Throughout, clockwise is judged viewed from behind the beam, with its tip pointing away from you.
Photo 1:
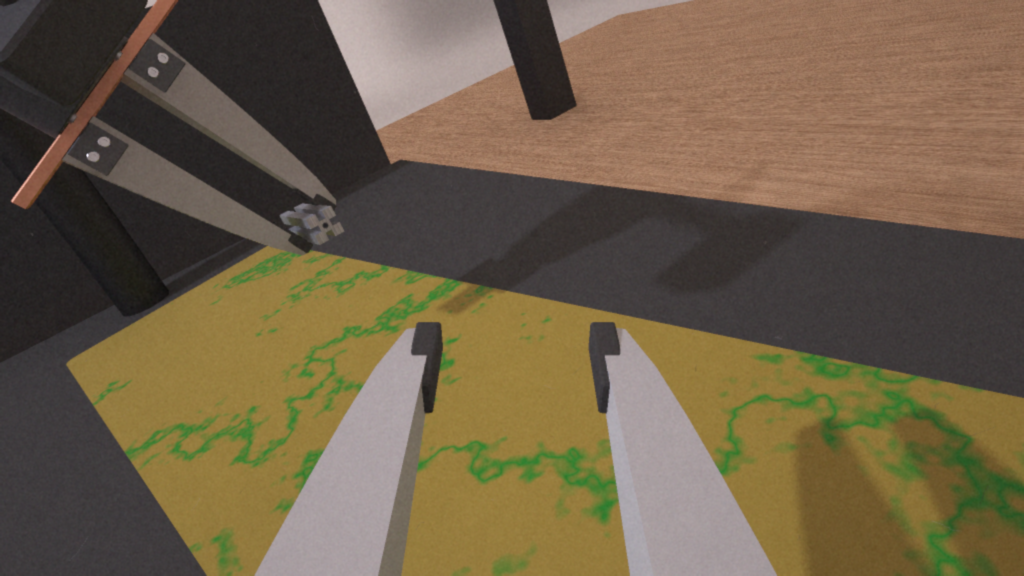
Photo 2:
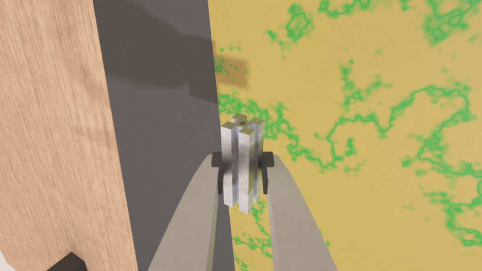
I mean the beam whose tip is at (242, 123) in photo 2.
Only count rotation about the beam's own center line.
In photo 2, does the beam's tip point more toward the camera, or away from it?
Toward
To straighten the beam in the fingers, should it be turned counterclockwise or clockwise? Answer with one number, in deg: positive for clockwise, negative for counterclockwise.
29.8
